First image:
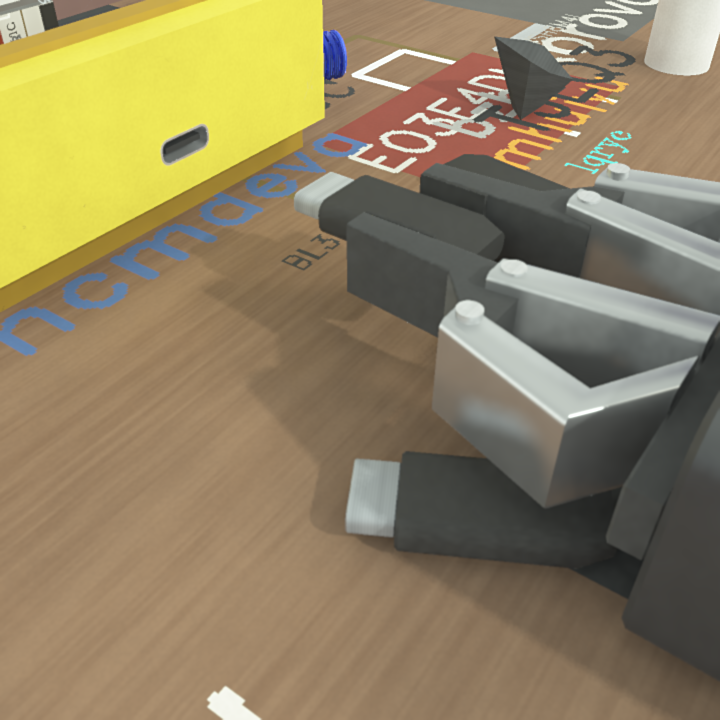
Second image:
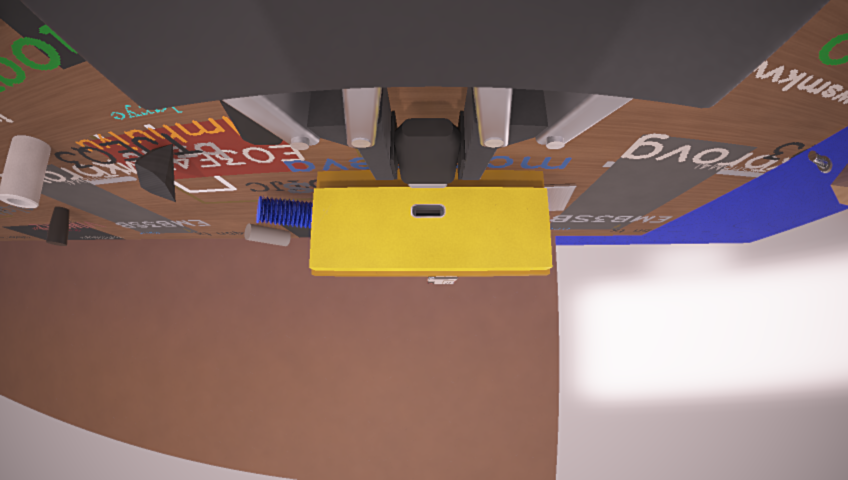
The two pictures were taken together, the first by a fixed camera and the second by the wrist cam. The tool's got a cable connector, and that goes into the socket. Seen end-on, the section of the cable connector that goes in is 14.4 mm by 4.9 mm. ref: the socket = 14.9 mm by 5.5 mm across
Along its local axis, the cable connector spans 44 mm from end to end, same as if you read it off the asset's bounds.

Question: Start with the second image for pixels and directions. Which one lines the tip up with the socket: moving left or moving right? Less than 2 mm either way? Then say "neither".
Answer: neither
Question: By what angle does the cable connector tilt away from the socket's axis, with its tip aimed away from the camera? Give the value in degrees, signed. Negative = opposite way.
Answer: -0.1
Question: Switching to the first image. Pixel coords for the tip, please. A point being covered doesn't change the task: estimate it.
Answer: (313, 191)
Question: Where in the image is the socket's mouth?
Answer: (185, 144)
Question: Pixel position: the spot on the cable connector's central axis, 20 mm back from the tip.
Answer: (387, 218)
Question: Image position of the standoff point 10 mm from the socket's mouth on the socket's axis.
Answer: (214, 155)
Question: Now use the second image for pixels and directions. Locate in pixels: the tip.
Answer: (427, 181)
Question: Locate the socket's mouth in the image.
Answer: (428, 210)
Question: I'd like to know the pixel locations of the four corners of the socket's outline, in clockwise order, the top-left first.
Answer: (412, 205), (444, 205), (444, 216), (412, 216)
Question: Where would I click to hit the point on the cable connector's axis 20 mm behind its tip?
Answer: (427, 161)
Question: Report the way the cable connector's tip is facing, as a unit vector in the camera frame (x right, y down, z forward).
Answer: [0.01, 0.20, 0.98]
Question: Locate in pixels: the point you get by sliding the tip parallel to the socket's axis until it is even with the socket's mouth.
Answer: (427, 211)
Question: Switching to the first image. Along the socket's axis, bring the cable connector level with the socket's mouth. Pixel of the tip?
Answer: (185, 143)
